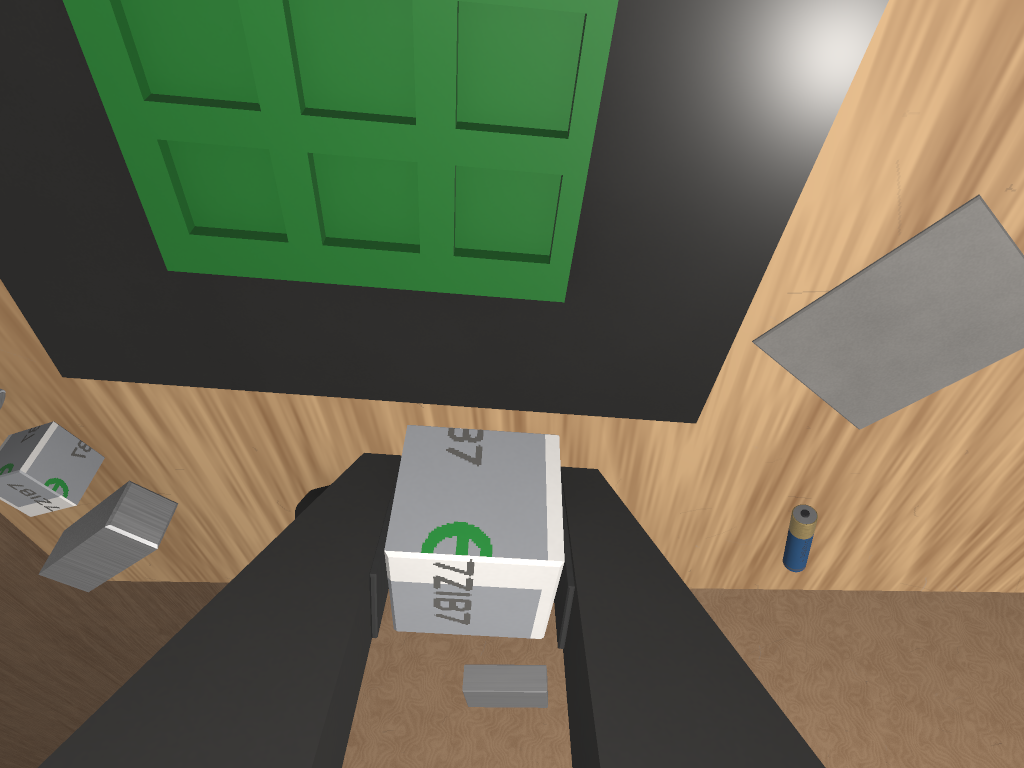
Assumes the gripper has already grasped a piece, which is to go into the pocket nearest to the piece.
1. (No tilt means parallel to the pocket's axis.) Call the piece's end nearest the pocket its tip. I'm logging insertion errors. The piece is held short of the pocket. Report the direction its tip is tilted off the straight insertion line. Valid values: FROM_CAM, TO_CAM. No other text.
FROM_CAM

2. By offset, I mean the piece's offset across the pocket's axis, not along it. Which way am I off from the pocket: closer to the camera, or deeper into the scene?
Deeper into the scene.

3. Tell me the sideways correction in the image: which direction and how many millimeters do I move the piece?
Right, 2 mm
